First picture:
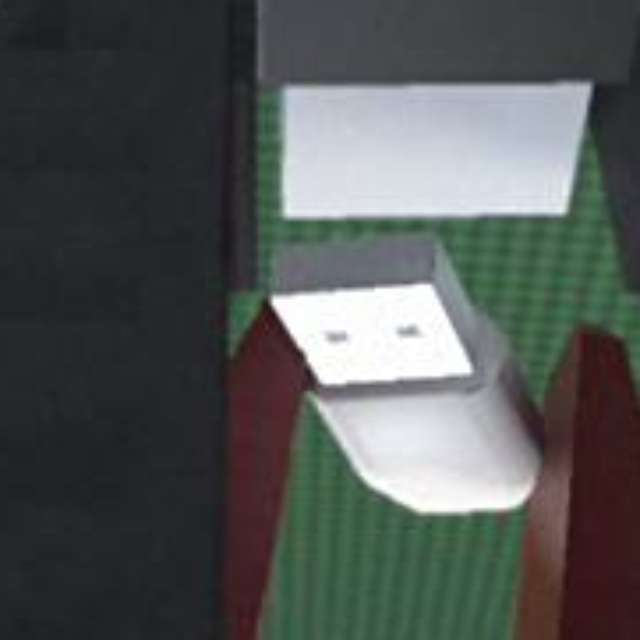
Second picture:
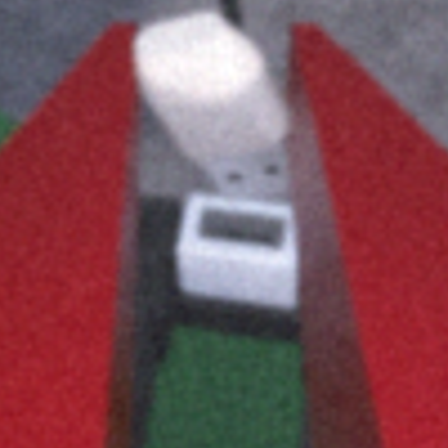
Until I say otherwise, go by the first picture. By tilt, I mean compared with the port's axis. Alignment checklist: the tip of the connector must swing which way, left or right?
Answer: right

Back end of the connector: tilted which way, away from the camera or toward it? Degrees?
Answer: Away from the camera, 3°

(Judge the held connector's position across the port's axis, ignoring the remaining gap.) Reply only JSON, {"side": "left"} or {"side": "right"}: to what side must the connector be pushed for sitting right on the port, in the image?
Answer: {"side": "right"}

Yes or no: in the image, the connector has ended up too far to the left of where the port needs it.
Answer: Yes
